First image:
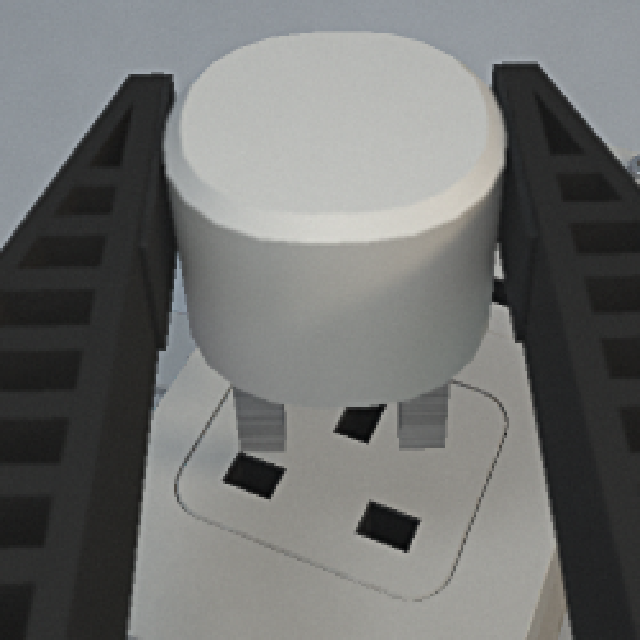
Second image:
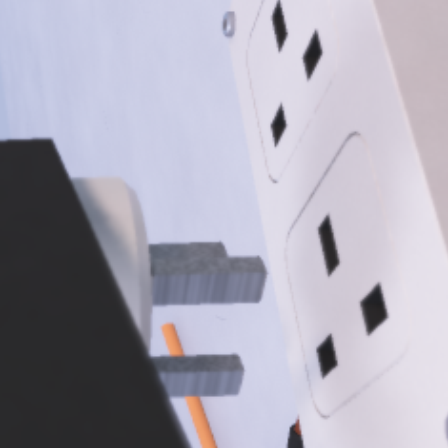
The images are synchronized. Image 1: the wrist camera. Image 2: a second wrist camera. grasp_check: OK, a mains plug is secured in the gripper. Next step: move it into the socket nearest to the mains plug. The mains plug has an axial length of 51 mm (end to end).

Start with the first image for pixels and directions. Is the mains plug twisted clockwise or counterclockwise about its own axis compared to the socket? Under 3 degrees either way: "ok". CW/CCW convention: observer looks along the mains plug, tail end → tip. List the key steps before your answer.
Across its tip, its midline runs from (243, 387) to (438, 383)
Matched to the socket, that would run from (253, 355) to (432, 416)
So it's rolled about 24° counterclockwise
Answer: counterclockwise
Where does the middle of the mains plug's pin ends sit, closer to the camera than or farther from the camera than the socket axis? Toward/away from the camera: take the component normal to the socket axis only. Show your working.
The first image: tip at (340, 385), socket at (344, 450)
The second image: tip at (237, 291), socket at (337, 283)
Let g be the gap along the axis, d the offset away from the first image's camera, and s the offset to the right in the first image
s ≈ -0.3 mm
In the first image it looks 9.2 mm out along the axis: 0.57 g + 0.82 d = 9.2
In the second image it looks 16.0 mm out along the axis: 0.93 g + 0.27 d - 0.24 s = 16.0
Solving: g = 17.4 mm, d = -0.9 mm
Answer: closer
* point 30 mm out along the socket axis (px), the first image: (340, 322)
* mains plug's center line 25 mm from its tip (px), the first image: (337, 266)
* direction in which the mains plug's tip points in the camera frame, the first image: [0.04, 0.77, 0.64]
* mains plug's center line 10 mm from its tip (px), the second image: (179, 293)
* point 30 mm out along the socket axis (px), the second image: (163, 288)
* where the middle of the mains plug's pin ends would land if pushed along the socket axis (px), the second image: (338, 288)
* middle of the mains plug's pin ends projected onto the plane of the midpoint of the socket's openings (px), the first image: (342, 455)
